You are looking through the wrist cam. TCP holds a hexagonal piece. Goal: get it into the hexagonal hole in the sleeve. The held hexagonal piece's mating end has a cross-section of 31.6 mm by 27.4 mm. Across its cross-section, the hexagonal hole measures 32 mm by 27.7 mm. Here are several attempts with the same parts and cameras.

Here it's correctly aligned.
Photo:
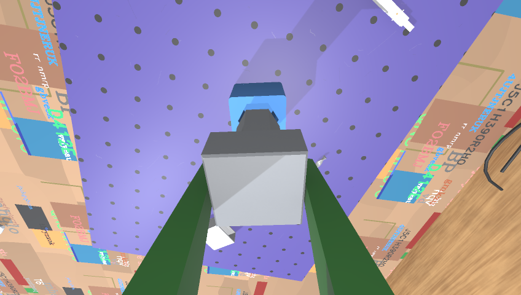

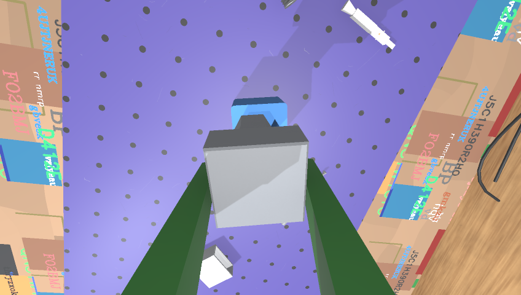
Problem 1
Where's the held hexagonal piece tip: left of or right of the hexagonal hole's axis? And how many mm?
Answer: 5.7 mm left

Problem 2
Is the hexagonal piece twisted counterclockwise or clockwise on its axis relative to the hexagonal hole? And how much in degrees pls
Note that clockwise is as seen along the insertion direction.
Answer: 0°

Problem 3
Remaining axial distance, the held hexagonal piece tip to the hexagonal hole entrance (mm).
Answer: Hard to tell from this far: about 5 to 23 mm. A closer look would settle it.
